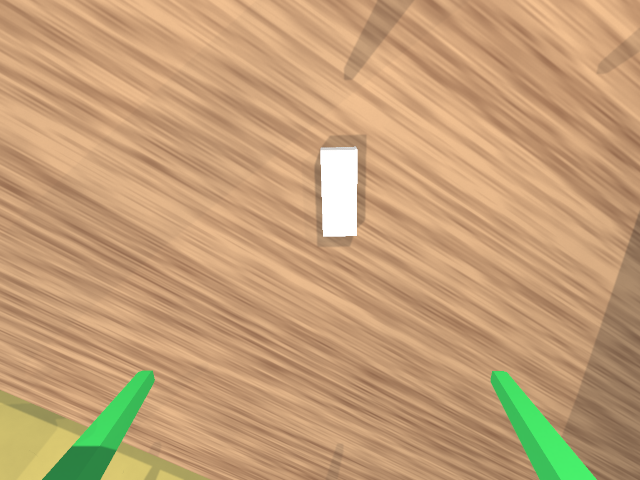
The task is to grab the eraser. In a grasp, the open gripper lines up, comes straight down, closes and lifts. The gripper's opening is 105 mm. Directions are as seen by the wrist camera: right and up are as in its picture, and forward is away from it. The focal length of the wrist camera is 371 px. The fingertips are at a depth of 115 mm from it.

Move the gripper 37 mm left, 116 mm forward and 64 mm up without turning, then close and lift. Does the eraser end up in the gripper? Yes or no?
No

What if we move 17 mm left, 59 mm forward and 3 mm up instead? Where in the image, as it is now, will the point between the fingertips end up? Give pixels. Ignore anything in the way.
[283, 322]

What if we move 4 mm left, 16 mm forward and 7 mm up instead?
[307, 338]
